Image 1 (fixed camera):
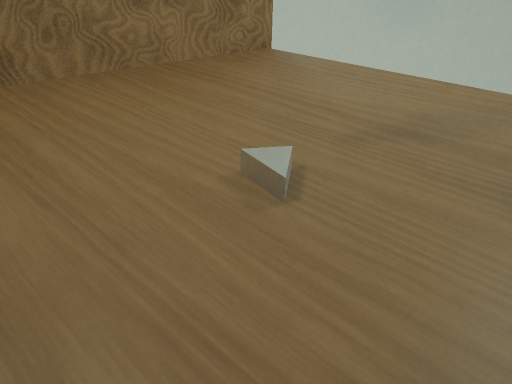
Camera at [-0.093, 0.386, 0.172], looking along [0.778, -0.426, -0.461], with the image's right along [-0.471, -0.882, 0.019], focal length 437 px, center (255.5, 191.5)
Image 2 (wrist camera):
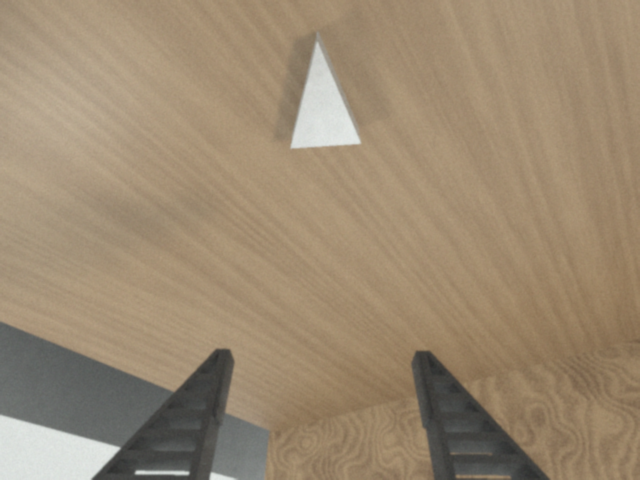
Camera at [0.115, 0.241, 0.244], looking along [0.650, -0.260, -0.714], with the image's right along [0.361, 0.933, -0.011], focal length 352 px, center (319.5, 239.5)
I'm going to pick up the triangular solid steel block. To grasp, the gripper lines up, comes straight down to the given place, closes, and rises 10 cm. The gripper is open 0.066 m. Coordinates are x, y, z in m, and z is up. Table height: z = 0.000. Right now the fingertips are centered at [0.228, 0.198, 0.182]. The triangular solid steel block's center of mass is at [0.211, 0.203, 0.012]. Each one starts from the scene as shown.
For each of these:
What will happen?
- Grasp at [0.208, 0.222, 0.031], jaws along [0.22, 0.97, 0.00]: The fingers miss it, and close on air.
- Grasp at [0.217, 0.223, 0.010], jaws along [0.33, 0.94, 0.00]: A finger hits the triangular solid steel block on the way in.
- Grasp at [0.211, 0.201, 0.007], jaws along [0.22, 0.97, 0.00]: It's held firmly, and lifts cleanly.
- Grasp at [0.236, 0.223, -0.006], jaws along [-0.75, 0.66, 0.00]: A finger hits the table on the way in.
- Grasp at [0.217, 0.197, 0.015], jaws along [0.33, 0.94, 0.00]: It's held firmly, and lifts cleanly.
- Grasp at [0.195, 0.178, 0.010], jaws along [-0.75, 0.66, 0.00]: The fingers miss it, and close on air.
